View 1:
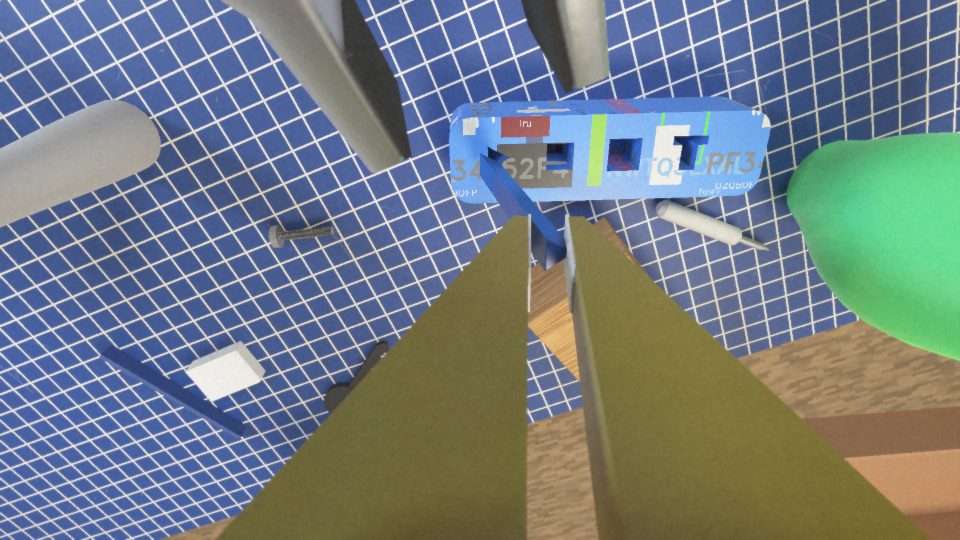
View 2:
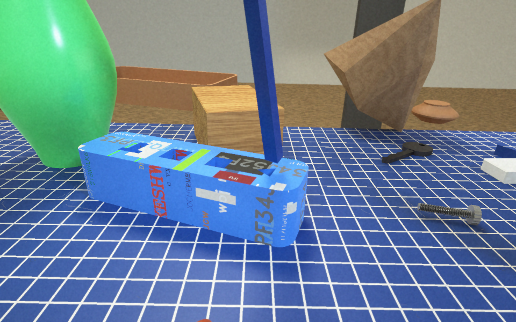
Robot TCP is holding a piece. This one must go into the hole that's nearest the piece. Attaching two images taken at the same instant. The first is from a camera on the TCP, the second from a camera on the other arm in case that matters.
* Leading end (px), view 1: (486, 163)
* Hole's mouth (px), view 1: (494, 158)
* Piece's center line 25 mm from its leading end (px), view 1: (502, 184)
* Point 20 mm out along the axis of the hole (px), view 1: (498, 175)
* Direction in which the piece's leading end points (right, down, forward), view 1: [-0.19, -0.44, 0.88]
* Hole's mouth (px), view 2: (267, 171)
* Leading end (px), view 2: (275, 160)
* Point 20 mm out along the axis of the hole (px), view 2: (269, 127)
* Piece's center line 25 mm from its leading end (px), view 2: (268, 103)
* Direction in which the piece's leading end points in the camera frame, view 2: [0.13, 0.92, 0.36]
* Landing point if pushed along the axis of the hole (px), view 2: (274, 172)
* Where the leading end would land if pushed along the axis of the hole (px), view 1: (485, 159)
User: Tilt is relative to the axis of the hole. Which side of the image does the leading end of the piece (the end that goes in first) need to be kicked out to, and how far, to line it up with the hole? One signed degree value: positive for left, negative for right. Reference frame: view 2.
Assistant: 9°
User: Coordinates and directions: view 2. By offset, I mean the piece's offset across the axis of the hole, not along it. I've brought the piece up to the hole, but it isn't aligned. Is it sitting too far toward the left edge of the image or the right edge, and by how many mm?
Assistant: The right edge, 3.2 mm
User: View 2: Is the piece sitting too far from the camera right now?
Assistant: No
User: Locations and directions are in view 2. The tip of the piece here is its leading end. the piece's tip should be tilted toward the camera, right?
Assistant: no
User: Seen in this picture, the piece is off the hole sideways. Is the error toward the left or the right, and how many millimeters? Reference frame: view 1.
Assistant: Toward the left, 3.3 mm
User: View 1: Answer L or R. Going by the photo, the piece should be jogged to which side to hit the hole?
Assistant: R
